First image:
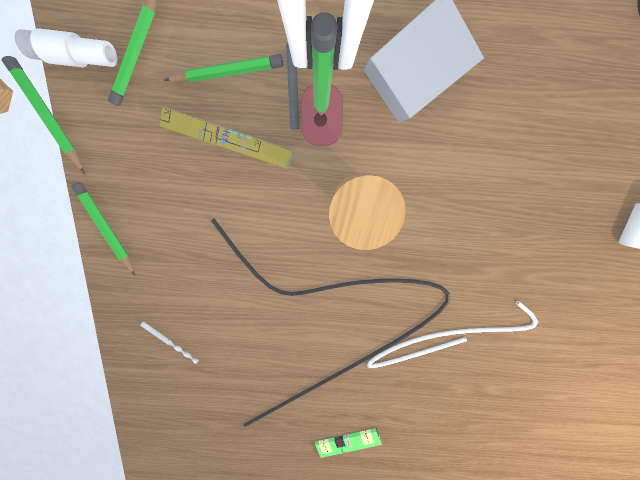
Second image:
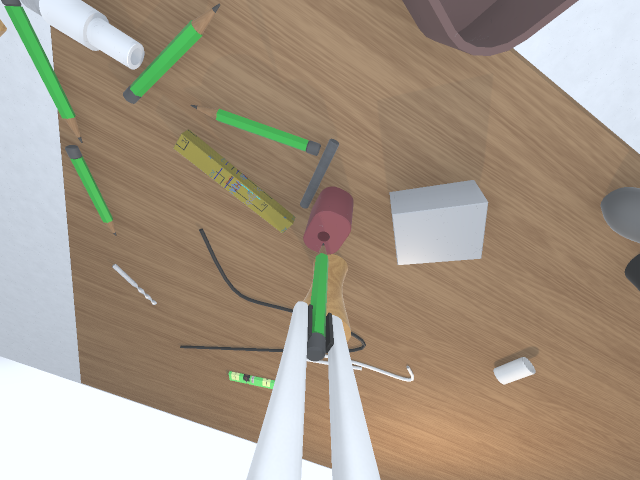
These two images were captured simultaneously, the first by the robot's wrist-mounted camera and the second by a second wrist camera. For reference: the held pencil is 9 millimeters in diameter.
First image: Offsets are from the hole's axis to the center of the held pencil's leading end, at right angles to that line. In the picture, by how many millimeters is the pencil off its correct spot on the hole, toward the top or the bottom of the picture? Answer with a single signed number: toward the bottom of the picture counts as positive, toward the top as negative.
-1.7 mm

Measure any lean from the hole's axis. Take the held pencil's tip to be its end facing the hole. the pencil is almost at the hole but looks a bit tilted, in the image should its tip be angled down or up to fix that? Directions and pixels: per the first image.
its tip should be angled up.

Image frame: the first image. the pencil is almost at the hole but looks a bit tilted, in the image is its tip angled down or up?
its tip is angled down.
